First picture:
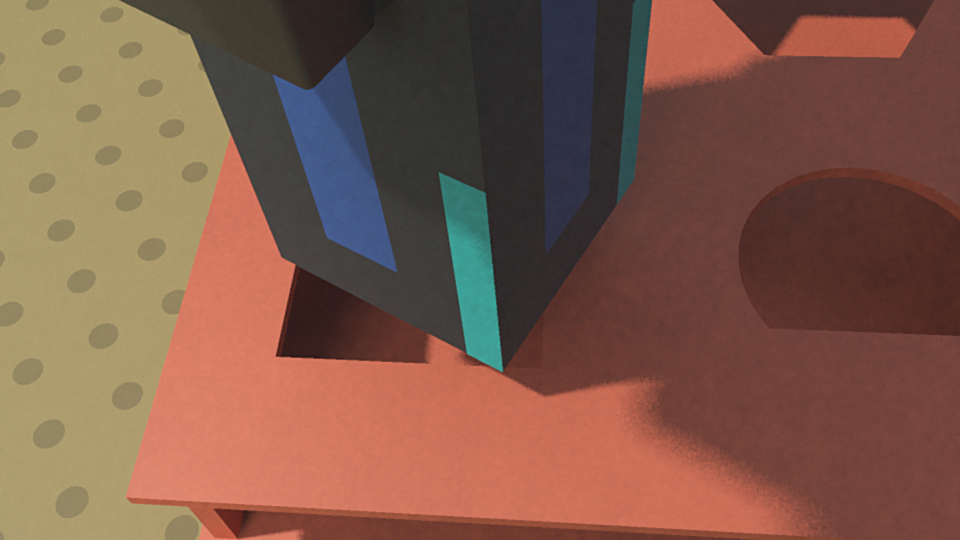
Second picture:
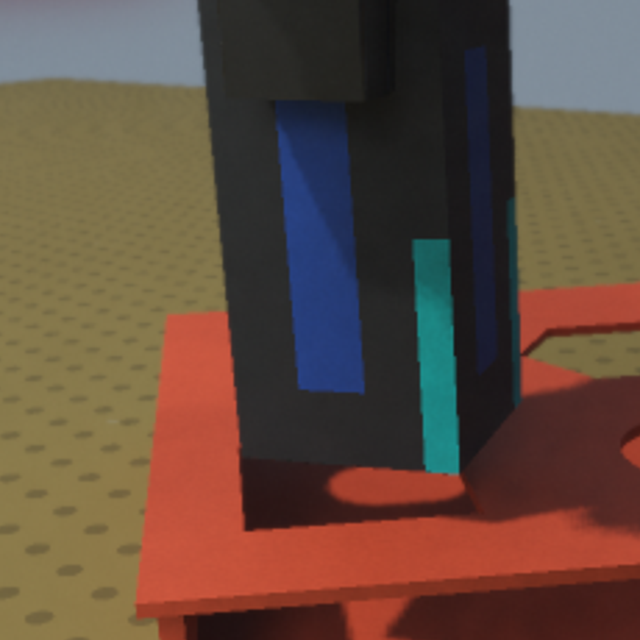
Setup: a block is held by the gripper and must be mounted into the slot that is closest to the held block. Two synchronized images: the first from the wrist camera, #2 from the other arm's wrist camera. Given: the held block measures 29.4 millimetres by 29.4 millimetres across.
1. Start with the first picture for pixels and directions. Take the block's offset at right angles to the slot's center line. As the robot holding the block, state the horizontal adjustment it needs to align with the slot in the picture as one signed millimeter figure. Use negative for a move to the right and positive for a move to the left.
+5.1 mm

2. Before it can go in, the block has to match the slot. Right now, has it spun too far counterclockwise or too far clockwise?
clockwise

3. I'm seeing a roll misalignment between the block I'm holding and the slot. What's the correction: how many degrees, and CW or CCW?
28° CCW

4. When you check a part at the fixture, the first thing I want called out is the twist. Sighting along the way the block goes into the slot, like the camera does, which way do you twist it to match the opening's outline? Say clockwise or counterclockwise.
counterclockwise
